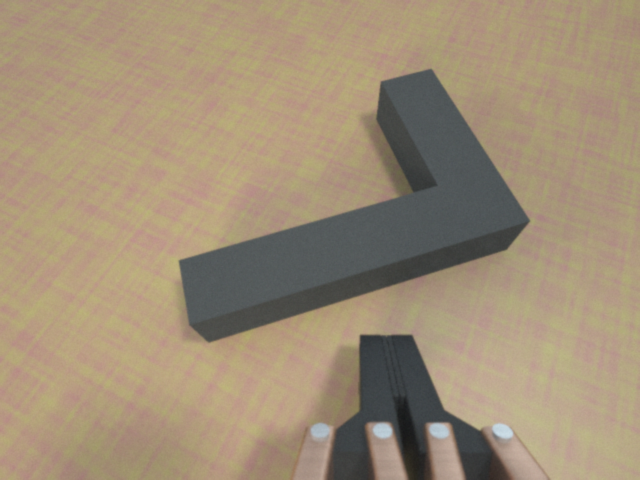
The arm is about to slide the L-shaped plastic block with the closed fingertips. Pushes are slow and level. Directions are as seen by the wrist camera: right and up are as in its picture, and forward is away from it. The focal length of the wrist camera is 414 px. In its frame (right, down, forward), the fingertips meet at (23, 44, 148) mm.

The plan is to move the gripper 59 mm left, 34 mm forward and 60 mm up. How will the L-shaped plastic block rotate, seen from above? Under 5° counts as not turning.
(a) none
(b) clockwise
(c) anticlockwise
b
